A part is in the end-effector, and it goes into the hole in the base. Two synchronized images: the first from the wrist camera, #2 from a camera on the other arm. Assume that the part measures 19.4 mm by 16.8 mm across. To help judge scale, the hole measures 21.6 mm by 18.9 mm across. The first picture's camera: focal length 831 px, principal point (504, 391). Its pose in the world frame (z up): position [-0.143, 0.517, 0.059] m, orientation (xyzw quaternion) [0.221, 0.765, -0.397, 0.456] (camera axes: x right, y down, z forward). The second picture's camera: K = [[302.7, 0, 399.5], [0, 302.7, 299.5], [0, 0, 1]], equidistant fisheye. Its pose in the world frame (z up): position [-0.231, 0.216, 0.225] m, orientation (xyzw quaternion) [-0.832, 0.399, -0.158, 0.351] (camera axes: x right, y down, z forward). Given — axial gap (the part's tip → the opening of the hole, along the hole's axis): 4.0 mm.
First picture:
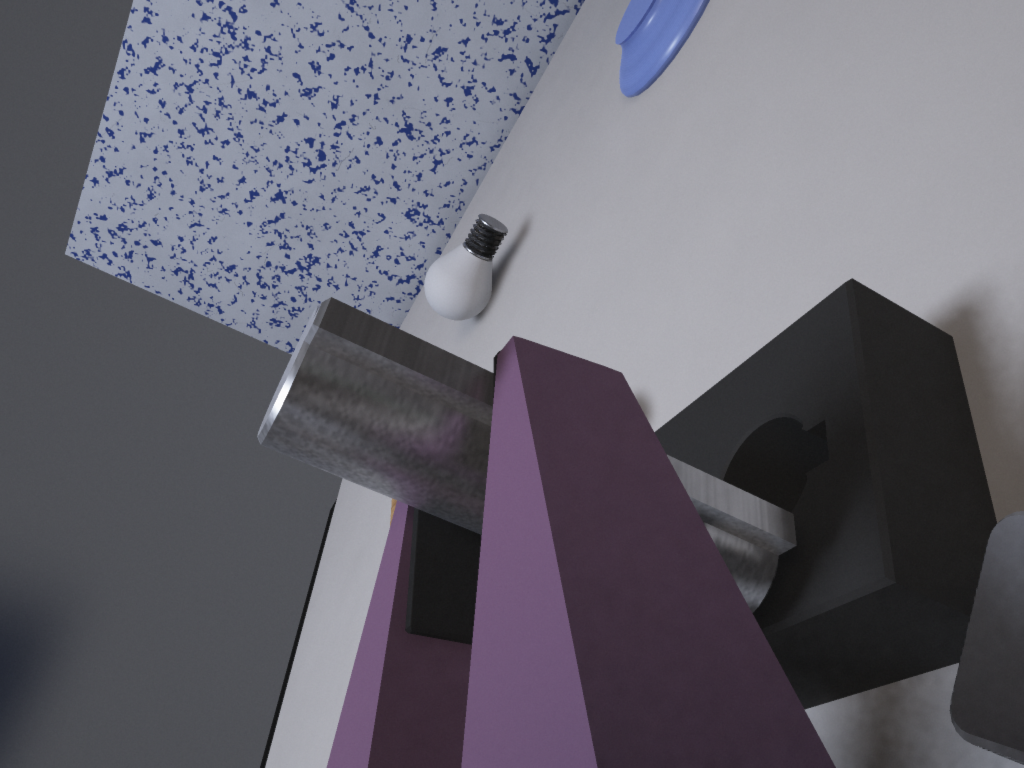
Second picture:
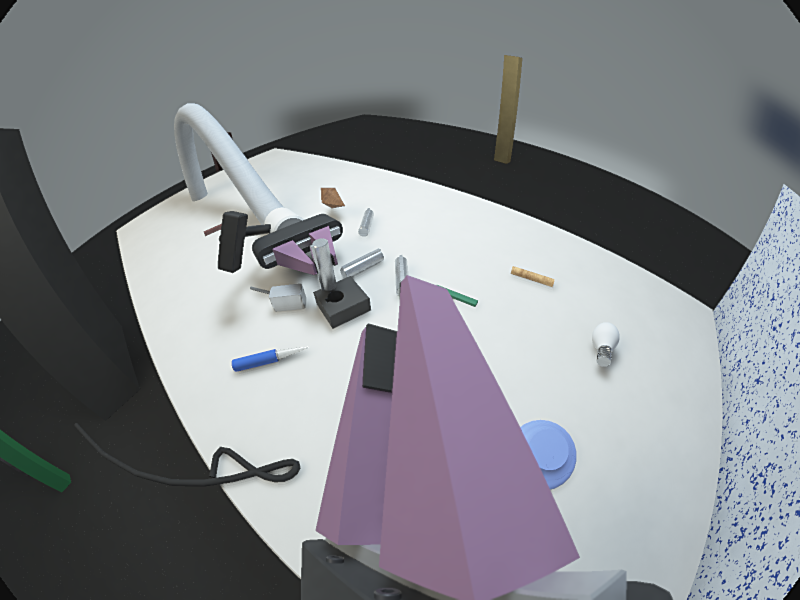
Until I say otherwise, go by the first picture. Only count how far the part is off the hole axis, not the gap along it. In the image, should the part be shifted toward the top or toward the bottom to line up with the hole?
Toward the top
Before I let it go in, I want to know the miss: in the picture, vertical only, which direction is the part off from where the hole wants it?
Down
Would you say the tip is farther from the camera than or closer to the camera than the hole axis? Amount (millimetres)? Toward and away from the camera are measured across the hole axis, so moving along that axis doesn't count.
9.5 mm closer
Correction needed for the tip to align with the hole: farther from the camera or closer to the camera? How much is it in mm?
9.5 mm farther
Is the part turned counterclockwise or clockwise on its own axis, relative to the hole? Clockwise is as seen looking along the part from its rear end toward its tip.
Counterclockwise
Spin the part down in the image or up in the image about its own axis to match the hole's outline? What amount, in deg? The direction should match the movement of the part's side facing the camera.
2.4 degrees down
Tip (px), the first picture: (737, 567)
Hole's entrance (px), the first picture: (760, 477)
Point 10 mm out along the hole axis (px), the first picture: (702, 449)
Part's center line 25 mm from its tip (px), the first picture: (570, 494)
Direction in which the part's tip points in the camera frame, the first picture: [0.87, 0.41, 0.27]
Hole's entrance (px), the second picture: (335, 296)
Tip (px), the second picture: (329, 286)
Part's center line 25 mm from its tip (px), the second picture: (325, 269)
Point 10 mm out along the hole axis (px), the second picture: (334, 289)
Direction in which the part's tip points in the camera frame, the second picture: [0.02, 0.71, 0.70]
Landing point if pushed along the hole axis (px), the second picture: (330, 288)
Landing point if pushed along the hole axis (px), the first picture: (762, 577)
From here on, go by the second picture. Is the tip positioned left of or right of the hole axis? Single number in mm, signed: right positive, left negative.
-3.9
